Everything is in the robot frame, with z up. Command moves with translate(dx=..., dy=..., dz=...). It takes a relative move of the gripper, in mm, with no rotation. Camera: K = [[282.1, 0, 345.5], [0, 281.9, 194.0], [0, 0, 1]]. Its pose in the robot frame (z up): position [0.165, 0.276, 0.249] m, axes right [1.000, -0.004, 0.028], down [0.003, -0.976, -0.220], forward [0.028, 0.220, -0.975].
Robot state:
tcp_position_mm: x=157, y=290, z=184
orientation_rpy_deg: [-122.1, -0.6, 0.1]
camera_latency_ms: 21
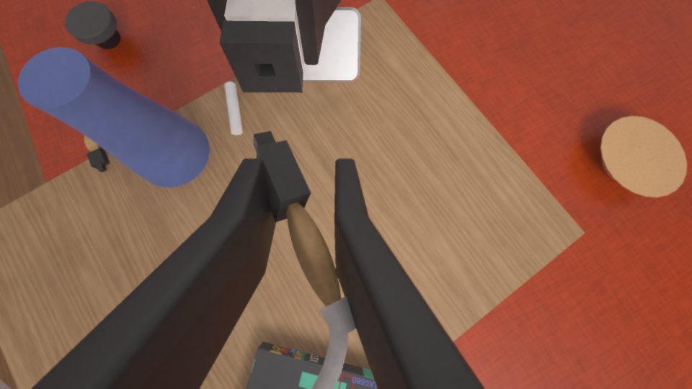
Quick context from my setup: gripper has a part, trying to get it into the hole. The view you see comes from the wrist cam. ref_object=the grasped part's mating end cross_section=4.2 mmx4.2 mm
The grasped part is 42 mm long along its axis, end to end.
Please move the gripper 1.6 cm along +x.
translate(dx=16, dy=0, dz=0)
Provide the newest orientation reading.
[-122.1, -0.6, 0.1]
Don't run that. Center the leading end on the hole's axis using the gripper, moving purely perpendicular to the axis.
translate(dx=0, dy=0, dz=3)
